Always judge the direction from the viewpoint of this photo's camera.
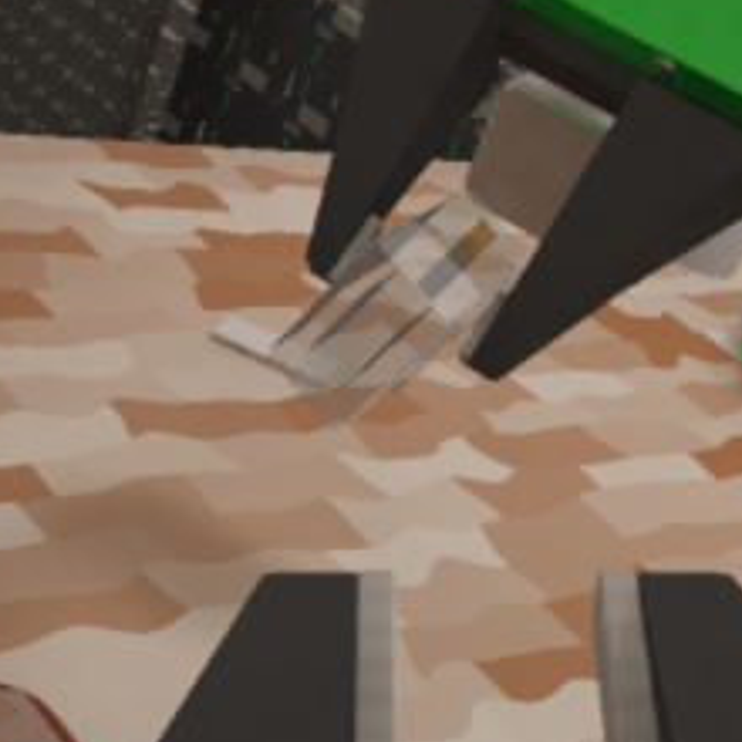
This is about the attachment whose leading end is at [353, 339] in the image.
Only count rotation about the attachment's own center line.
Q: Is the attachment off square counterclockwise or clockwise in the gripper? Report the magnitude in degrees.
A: clockwise, 20.2°
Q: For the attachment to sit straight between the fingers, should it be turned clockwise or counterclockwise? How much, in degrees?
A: counterclockwise, 20.2°
